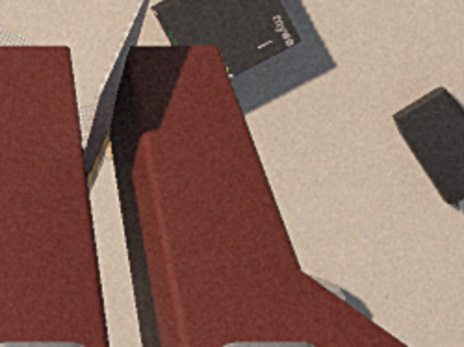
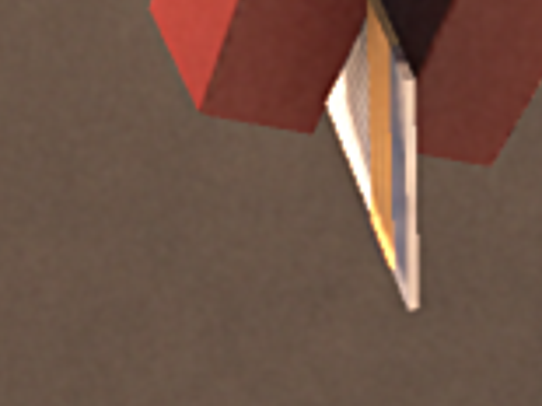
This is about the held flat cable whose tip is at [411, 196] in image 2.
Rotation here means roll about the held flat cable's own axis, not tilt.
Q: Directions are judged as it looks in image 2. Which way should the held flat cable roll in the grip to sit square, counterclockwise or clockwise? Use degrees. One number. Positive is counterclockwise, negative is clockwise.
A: -24
